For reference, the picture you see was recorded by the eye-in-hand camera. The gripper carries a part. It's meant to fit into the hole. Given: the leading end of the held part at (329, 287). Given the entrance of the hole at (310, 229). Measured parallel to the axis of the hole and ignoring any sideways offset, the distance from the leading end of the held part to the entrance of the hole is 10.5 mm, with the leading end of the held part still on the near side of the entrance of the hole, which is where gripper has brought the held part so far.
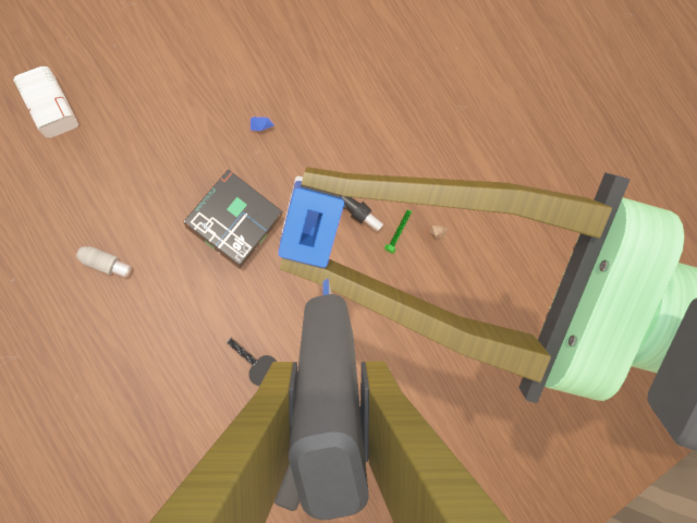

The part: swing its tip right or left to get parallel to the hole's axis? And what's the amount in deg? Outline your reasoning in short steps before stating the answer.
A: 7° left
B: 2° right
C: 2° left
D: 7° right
Tip at (329, 287)
50 mm back along its center line: (329, 343)
If it were straight, that would be at (335, 341)
The difference has a component of 6.3 px left
At about 3.26 px/mm, that's 6.3 / 3.26 = 1.9 mm
Its back end leans asin(1.9 / 50) = 2° that way, so its tip points right
Answer: C

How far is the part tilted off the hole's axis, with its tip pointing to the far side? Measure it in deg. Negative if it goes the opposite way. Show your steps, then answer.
If it were straight, the part would be seen about 20° from end-on
It's seen about 20° from end-on
Its back end leans 20 - 20 = 0°
Answer: 0

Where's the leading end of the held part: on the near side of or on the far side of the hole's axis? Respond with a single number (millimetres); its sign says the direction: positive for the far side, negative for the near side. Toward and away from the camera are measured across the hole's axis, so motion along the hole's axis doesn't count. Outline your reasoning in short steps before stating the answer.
Tip at (329, 287), hole at (310, 229)
Gap along the axis ≈ 10.5 mm
Pushed straight in, it lands at (328, 278)
Its miss has a component of 50.7 px to the far side
Scale that way ≈ 2.38 px/mm
Offset = 50.7 / 2.38 = 21.3 mm
Answer: 21.3

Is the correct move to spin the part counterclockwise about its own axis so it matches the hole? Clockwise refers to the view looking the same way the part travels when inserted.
No

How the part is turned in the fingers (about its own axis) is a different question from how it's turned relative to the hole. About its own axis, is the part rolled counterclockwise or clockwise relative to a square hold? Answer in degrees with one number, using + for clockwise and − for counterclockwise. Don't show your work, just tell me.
-12

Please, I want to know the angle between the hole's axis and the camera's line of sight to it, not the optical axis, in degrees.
14°

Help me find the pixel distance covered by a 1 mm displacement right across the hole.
2.5

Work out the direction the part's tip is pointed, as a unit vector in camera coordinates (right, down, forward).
[-0.02, -0.30, 0.95]

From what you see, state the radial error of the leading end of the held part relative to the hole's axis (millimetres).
22.0 mm
